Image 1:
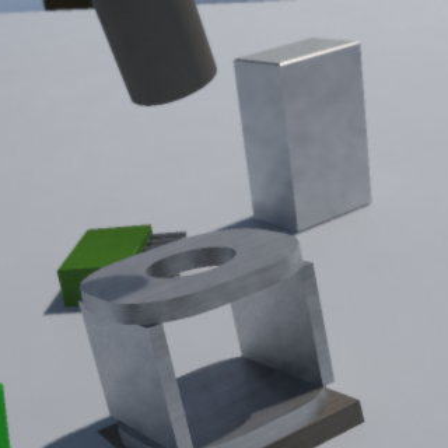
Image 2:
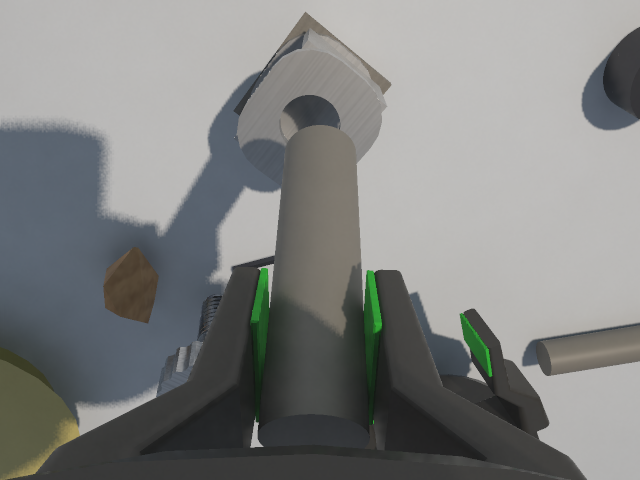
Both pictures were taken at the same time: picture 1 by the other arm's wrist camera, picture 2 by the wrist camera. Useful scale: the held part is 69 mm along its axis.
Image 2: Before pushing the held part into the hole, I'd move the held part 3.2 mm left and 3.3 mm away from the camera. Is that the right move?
Not yet. Tilt the held part's tail end 18° towards the camera, pivoting on its leading end. Then make that move, and guide it straight in.
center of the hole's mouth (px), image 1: [190, 261]
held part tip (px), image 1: [173, 82]
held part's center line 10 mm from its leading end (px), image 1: [154, 31]
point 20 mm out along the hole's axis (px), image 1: [167, 161]
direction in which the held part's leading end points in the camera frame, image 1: [0.29, 0.75, 0.59]
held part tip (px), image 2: [320, 154]
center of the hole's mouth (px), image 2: [309, 125]
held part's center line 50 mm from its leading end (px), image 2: [316, 333]
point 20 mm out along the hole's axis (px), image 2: [308, 148]
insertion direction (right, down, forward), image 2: [0.01, -0.48, 0.87]
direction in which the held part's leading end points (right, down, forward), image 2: [0.02, -0.73, 0.68]
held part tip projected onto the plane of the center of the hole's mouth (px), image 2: [321, 115]
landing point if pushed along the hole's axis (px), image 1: [211, 255]
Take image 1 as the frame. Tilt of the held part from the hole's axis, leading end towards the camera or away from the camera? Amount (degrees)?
away, 17°
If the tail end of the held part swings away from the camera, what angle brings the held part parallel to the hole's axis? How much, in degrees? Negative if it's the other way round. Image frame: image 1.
17
